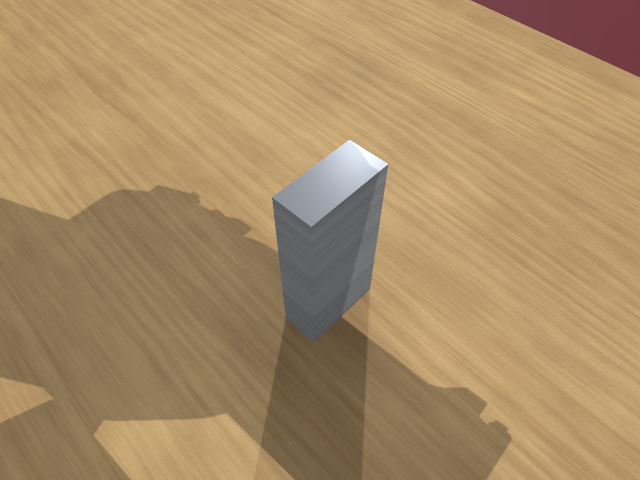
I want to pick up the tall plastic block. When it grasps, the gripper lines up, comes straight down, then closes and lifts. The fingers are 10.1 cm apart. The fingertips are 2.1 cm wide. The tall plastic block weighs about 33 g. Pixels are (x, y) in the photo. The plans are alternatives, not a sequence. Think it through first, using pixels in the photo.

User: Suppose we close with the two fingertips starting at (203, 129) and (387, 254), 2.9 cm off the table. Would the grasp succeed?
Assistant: Way in: clear.
The fingers overlap it by 4.2 cm from their tips.
They only catch its edge, so the first finger pushes it aside.
Answer: No.

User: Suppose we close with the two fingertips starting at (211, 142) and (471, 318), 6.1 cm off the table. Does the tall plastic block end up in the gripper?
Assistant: Way in: clear.
The fingers overlap it by 1.0 cm from their tips.
Width at the pads: 1.5 cm
Once gripped, the pads press on it head-on.
Weight: about 33 g
Center of mass: (329, 251), 0.7 cm horizontally from the middle of where it's gripped
The pads can hold that.
Answer: Yes.
